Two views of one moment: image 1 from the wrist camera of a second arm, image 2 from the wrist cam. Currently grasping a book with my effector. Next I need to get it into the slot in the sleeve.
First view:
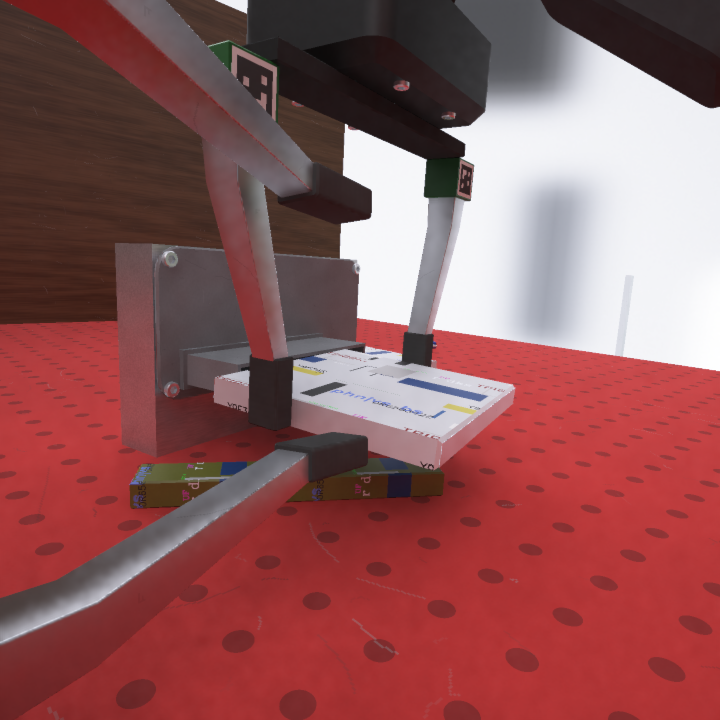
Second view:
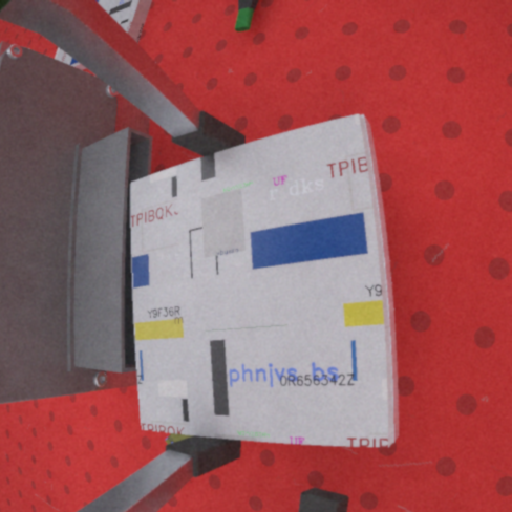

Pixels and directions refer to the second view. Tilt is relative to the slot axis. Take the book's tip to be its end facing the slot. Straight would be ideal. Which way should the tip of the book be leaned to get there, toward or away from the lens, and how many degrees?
Away from the lens, 4°

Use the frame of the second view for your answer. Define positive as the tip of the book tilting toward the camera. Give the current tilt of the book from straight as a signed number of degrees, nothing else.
4

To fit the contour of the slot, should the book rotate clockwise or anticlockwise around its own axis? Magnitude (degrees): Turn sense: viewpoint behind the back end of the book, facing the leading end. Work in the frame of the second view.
0 deg

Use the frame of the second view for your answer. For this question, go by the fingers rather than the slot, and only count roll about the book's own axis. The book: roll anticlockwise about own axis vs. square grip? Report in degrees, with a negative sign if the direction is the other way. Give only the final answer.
0

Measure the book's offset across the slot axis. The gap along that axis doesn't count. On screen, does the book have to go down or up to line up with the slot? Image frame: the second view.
Up

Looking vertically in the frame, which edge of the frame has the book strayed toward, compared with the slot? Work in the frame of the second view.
The bottom edge

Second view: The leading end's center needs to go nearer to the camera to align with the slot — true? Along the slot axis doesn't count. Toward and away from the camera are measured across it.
No
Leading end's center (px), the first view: (288, 370)
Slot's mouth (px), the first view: (311, 365)
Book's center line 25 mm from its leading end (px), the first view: (337, 383)
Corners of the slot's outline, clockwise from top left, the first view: (240, 367), (363, 346), (362, 364), (240, 392)
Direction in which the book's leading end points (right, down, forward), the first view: [-0.86, -0.19, 0.46]
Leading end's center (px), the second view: (140, 303)
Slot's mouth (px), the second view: (135, 246)
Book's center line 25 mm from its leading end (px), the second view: (196, 296)
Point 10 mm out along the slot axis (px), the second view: (154, 242)
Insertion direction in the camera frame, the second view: [-0.82, 0.00, 0.57]
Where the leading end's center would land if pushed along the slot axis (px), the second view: (131, 304)
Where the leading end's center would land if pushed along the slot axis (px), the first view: (280, 369)

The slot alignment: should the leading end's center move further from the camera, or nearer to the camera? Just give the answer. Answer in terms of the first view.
Further

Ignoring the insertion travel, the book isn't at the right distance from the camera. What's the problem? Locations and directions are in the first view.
It's too close to the camera.

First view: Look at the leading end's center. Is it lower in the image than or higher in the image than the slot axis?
Lower

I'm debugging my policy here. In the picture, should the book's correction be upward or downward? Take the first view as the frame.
Upward

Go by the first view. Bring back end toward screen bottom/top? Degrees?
Toward screen top, 3°
